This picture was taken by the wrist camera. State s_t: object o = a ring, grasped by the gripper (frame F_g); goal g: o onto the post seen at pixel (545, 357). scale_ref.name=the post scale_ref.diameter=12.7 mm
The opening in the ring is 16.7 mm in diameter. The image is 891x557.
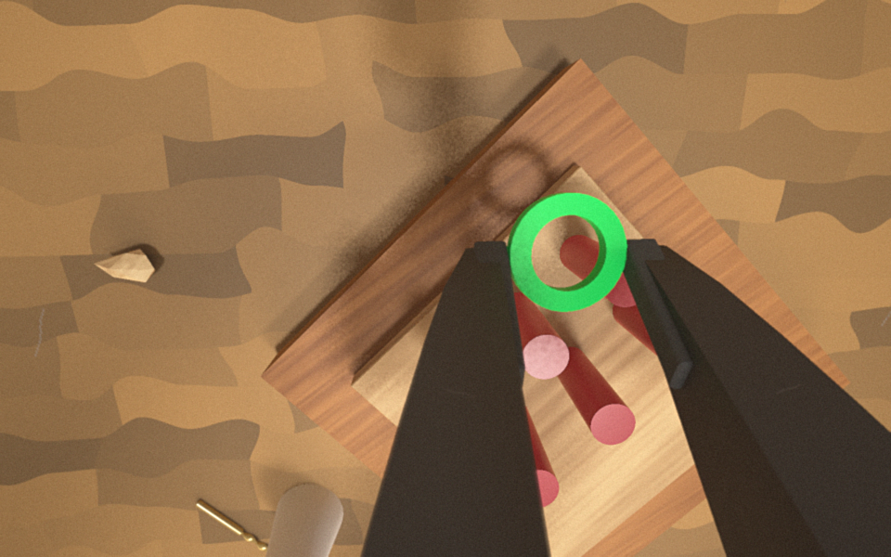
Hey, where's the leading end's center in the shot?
(563, 251)

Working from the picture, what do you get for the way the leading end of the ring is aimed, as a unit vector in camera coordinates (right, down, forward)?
[-0.10, -0.20, 0.97]

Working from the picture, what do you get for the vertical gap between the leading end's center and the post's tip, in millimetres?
15.7

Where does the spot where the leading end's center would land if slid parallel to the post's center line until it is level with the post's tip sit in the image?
(546, 239)

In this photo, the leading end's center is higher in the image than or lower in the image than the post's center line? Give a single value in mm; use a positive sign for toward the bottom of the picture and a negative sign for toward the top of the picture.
-31.9

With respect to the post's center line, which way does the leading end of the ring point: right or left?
Left

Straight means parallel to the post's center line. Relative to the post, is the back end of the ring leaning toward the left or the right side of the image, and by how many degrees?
Toward the right side, 3 degrees

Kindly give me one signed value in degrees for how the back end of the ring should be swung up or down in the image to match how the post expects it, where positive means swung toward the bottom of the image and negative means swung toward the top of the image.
+2°

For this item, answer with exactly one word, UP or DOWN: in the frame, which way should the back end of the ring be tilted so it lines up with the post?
DOWN

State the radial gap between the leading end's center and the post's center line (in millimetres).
31.9
